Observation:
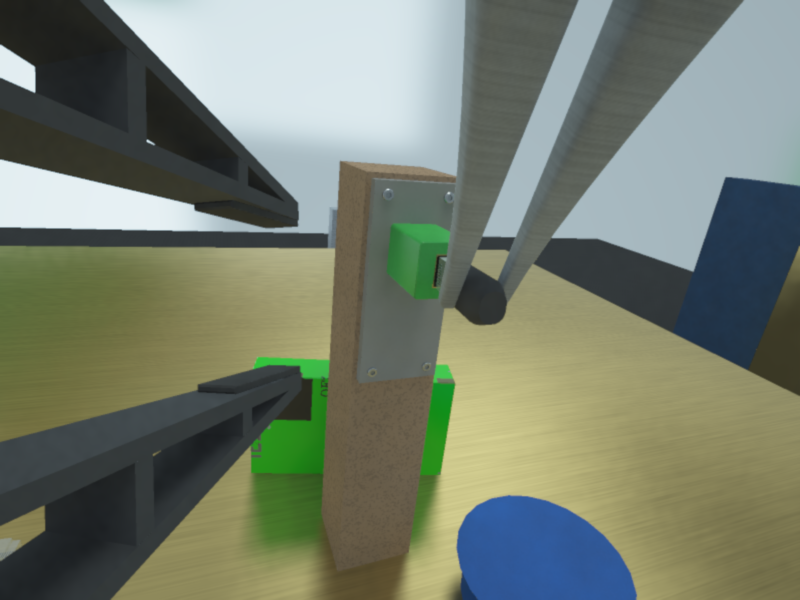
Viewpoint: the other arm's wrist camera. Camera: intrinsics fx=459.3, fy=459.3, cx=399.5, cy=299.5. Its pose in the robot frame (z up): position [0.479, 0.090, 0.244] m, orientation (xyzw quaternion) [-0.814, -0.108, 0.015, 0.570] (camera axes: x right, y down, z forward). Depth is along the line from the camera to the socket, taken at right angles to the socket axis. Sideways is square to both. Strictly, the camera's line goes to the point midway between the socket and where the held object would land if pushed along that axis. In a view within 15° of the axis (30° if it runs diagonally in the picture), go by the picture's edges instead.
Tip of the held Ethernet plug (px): (446, 273)
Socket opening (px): (443, 271)
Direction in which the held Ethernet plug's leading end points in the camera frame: [-0.22, -0.29, 0.93]
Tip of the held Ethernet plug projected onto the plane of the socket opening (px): (443, 271)
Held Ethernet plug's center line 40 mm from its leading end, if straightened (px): (509, 317)

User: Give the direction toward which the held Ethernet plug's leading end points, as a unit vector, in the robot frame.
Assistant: [-0.40, 0.91, -0.07]

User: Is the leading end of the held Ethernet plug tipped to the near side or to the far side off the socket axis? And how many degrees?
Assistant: Far side, 9.6°

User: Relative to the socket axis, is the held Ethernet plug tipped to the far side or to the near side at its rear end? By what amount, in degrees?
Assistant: Near side, 9.6°

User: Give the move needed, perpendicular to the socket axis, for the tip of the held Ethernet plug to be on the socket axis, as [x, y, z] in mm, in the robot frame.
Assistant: [0.0, 0.0, 0.1]

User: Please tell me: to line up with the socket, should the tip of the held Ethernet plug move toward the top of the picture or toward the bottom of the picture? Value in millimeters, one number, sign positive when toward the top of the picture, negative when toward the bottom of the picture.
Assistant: 0.1

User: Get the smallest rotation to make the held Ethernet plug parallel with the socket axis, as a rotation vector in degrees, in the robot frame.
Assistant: [4, 2, 9]

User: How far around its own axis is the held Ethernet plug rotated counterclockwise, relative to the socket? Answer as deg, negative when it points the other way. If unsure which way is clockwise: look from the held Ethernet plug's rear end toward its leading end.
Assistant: -0.4

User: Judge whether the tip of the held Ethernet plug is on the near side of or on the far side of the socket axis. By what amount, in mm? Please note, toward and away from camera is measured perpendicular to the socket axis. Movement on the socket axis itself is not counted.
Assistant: 0.0 mm
